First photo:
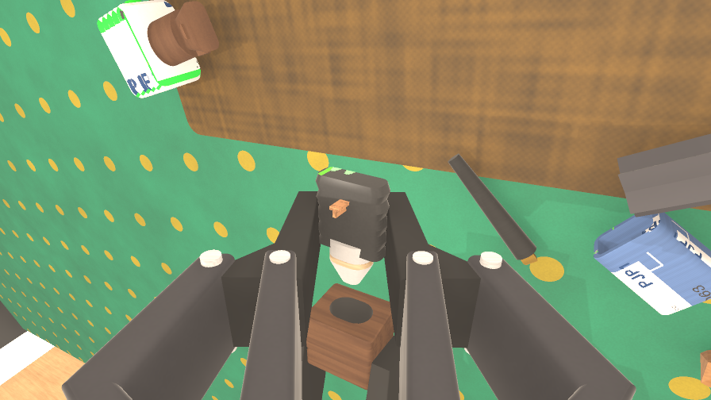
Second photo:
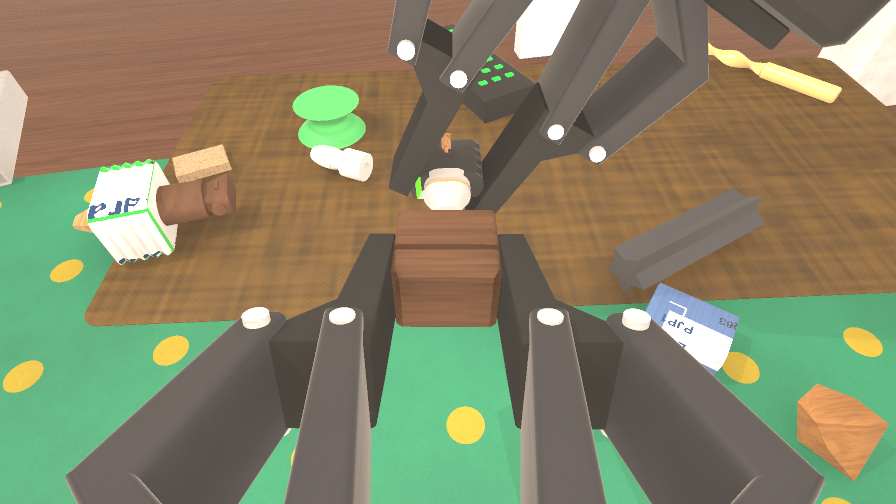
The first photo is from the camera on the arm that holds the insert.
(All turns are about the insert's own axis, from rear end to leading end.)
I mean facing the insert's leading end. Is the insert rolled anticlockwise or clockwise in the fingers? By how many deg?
32 degrees anticlockwise
